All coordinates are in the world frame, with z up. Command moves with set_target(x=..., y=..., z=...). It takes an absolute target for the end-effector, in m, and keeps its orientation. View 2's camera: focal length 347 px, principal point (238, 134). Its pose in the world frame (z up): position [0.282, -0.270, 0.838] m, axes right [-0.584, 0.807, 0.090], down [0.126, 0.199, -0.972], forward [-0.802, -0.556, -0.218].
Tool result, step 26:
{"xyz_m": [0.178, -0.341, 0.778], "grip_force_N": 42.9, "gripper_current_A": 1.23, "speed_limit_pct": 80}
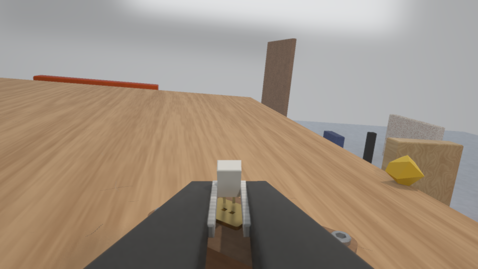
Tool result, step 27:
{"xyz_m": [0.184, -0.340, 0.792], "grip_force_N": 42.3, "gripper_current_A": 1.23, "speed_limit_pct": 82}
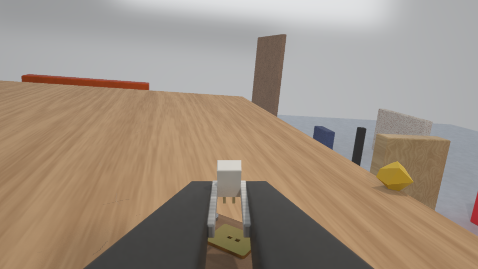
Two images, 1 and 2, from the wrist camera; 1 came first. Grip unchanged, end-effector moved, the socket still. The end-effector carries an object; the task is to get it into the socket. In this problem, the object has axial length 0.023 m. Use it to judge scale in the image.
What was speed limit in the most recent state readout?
82%
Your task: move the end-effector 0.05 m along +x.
set_target(x=0.234, y=-0.340, z=0.792)
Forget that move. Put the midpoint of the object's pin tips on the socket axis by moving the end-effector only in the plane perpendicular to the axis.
set_target(x=0.183, y=-0.337, z=0.792)
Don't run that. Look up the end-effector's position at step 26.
[0.178, -0.341, 0.778]
